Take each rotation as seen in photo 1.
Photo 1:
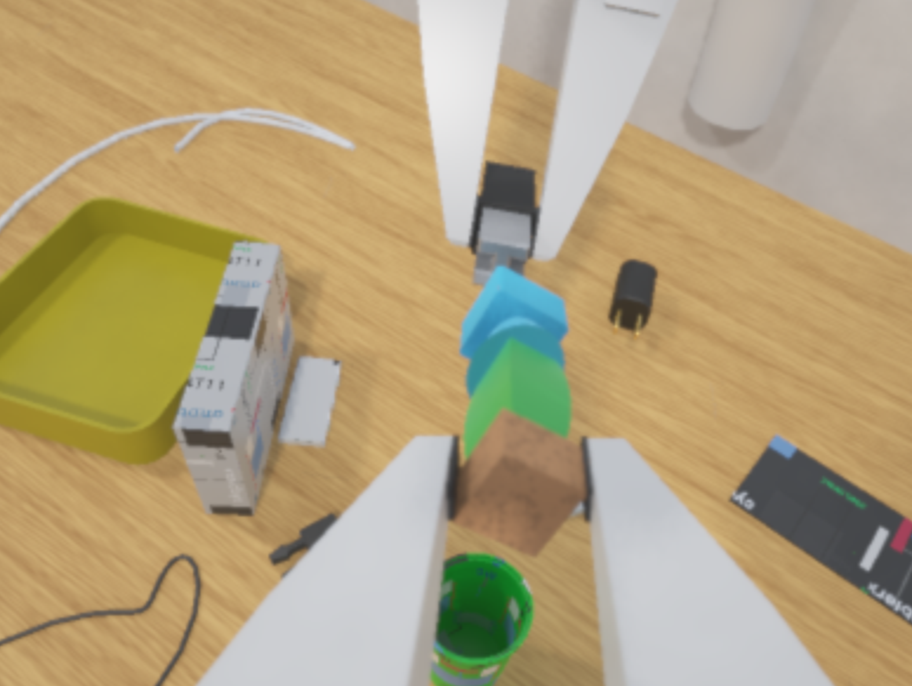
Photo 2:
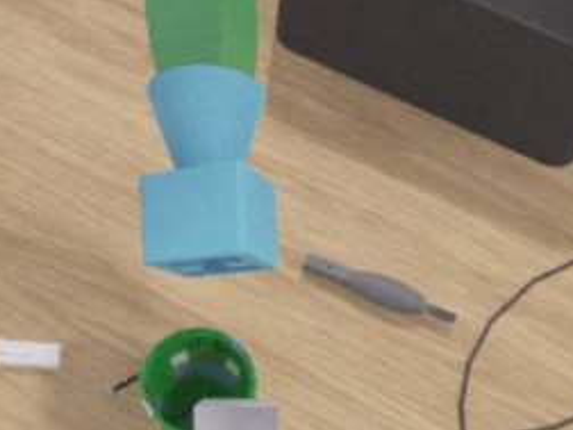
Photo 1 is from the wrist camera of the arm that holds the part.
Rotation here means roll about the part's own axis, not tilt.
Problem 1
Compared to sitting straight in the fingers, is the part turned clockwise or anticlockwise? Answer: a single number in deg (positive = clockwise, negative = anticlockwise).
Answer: 31
